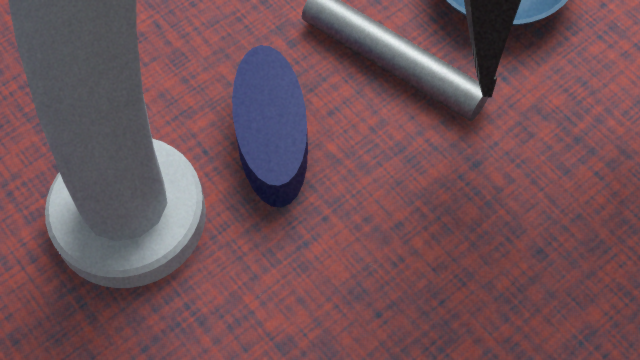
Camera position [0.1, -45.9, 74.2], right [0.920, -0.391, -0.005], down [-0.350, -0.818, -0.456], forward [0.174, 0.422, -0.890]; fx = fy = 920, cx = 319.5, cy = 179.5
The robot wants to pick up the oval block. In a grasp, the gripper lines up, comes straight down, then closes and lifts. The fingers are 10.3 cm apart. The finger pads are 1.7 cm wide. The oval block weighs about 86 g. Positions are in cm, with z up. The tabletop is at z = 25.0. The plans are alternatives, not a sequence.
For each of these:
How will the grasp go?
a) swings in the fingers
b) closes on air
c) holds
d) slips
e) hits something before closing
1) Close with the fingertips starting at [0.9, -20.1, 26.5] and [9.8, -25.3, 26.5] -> d
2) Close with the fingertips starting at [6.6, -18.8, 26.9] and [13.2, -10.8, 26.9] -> e
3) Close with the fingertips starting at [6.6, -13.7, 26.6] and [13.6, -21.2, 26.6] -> c
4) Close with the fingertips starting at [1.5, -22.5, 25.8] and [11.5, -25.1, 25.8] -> d
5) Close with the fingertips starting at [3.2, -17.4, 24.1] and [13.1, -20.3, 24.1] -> e
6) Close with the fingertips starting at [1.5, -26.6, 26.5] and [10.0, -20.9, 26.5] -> e
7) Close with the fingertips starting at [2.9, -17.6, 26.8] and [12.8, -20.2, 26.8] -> c
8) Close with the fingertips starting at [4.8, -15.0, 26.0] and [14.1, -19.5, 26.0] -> c
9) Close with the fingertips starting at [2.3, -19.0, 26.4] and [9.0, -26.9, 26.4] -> d
